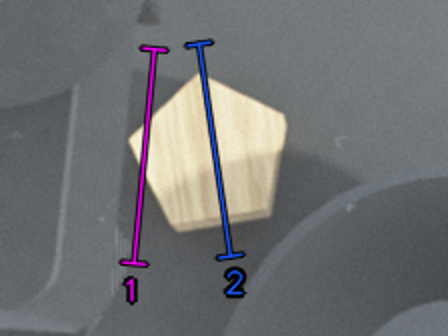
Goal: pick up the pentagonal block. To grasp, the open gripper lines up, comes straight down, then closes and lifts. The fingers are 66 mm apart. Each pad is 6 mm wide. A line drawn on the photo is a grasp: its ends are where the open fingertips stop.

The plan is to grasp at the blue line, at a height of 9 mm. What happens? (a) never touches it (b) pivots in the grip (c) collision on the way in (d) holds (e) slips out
d
